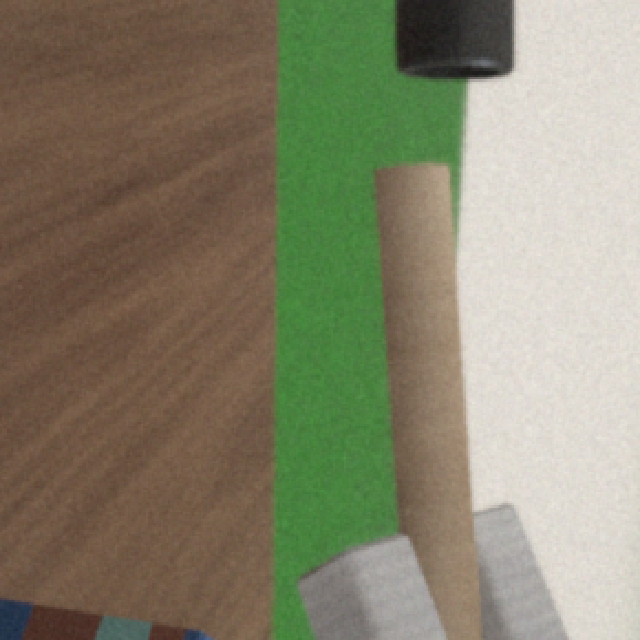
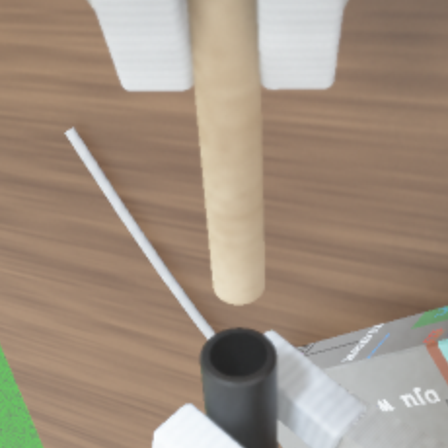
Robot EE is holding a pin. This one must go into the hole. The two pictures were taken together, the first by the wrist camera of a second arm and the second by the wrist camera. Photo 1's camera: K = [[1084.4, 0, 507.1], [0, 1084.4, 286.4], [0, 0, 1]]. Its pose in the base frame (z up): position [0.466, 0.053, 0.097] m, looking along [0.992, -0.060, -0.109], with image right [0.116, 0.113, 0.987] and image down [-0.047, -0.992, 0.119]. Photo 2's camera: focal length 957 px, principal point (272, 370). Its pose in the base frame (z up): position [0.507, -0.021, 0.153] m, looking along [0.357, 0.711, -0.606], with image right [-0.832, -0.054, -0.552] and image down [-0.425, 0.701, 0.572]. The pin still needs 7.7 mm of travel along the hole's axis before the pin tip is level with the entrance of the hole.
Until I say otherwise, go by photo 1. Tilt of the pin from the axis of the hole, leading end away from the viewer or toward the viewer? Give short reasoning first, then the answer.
If it were straight, the pin would be seen about 87° from end-on
It's seen about 83° from end-on
Its back end leans 87 - 83 = 4° toward the viewer, so its leading end points away from the viewer
Answer: Away
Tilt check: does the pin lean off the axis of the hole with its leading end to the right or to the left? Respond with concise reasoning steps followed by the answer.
Leading end at (411, 169)
30 mm back along its center line: (436, 519)
If it were straight, that would be at (413, 515)
The difference has a component of 23.3 px to the right
At about 11.65 px/mm, that's 23.3 / 11.65 = 2.0 mm
Its back end leans asin(2.0 / 30) = 4° that way, so its leading end points to the left
Answer: Left
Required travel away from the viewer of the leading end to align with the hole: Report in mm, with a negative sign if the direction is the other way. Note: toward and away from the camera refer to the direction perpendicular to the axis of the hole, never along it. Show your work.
Photo 1: leading end at (411, 169), hole at (455, 73)
Photo 2: leading end at (239, 284), hole at (238, 354)
Let g be the gap along the axis, d the offset away from photo 1's camera, and s the offset to the right in photo 1
s ≈ -3.7 mm
In photo 1 it looks 8.1 mm out along the axis: 0.99 g + 0.15 d = 8.1
In photo 2 it looks 0.6 mm across the axis (right is positive): -0.67 d - 0.74 s = 0.6
Solving: g = 7.7 mm, d = 3.2 mm
Answer: -3.2
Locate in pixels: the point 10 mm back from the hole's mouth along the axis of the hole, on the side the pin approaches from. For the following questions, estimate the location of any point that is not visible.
(456, 194)
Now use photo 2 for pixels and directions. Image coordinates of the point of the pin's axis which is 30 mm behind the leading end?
(228, 91)
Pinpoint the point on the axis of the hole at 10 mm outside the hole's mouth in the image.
(235, 300)
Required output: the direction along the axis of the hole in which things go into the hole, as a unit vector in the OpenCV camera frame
[0.01, 0.63, 0.78]
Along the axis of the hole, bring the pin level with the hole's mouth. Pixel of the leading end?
(241, 325)
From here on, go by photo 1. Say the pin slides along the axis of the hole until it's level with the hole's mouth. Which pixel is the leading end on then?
(411, 78)
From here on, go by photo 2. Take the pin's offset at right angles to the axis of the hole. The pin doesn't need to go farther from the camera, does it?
No, it doesn't.
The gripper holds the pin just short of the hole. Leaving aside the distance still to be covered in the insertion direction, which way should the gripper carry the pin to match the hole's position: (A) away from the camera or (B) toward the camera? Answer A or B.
B
